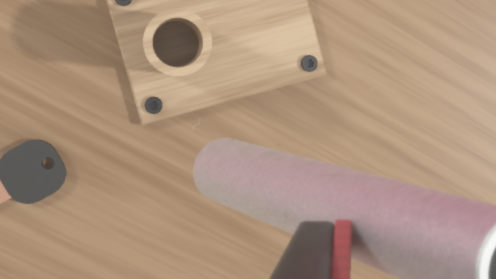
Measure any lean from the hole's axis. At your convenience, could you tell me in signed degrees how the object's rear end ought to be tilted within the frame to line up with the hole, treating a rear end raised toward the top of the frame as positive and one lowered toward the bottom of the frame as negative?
+2°
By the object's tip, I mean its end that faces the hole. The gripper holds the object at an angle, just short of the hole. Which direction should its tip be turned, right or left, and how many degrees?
Right, 19 degrees
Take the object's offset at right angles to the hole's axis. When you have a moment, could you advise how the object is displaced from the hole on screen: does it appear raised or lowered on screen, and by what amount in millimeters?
Lowered, 29 mm
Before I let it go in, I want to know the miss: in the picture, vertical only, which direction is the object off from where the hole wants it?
Down
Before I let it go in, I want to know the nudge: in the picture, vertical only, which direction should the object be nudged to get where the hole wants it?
Up
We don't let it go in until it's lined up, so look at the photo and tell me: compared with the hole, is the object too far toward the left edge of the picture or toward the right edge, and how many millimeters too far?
Toward the right edge, 7 mm
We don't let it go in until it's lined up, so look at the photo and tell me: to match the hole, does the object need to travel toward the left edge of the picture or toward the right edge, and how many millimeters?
Toward the left edge, 7 mm
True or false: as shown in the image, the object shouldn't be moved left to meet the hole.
False
